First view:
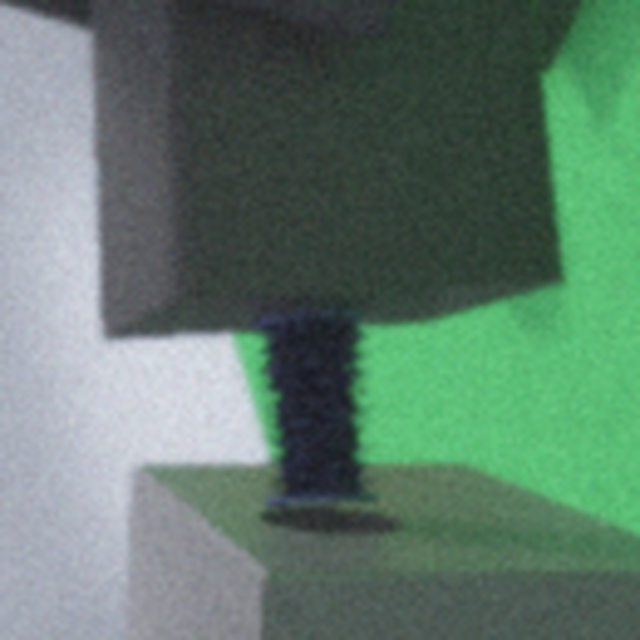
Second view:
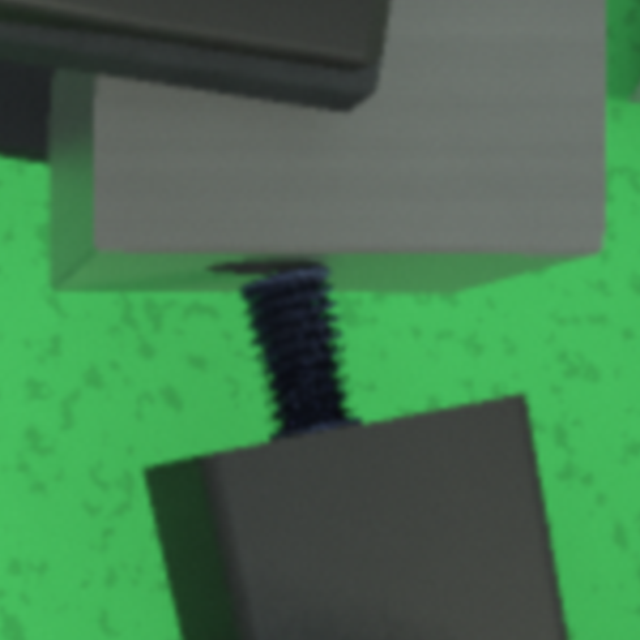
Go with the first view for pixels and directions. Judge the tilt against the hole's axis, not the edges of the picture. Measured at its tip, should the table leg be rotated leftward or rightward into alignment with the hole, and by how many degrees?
Leftward, 6°
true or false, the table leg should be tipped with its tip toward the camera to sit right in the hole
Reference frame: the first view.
false
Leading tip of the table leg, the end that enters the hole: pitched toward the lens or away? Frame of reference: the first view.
Toward the lens
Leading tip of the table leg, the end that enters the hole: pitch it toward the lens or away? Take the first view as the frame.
Away
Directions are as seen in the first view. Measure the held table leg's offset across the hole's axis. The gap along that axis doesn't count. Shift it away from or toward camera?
Toward
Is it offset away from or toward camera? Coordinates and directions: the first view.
Away
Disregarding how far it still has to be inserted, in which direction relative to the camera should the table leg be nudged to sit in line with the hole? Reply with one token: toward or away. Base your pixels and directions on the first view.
toward
